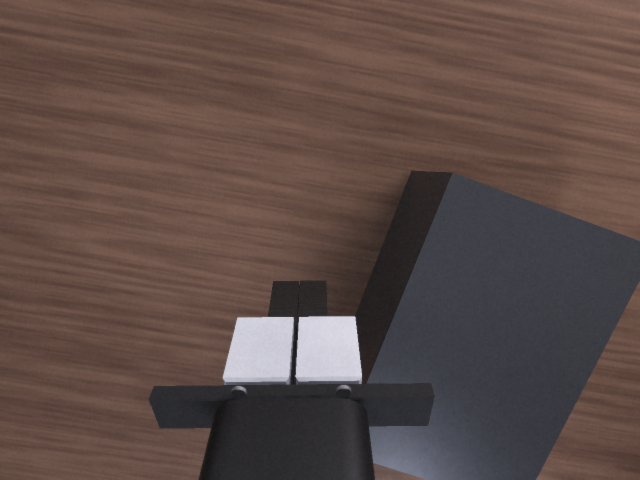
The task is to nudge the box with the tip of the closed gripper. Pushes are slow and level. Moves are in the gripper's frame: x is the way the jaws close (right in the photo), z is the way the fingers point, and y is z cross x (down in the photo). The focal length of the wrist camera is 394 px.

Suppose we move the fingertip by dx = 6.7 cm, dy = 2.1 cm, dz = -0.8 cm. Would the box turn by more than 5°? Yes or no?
No

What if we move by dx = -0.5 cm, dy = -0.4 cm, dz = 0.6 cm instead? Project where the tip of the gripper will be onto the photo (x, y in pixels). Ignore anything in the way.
(289, 274)

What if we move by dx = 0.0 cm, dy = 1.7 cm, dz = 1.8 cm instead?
(302, 291)
